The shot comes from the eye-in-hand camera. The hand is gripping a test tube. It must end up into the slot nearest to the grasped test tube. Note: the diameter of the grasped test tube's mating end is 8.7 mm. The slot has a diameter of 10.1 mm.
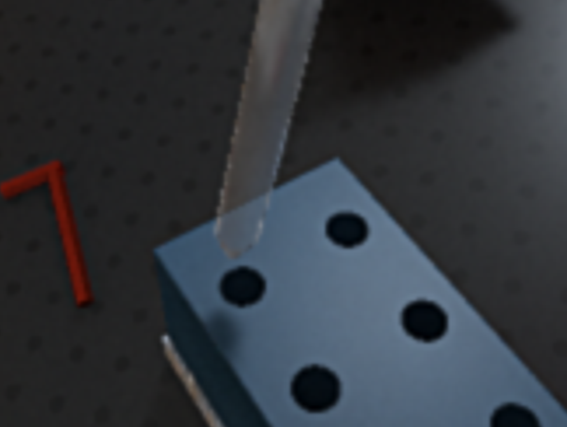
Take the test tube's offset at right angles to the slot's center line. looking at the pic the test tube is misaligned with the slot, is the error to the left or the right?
to the left
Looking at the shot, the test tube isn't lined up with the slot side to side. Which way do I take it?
Right
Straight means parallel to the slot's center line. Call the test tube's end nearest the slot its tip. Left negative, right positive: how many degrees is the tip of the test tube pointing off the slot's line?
-9°
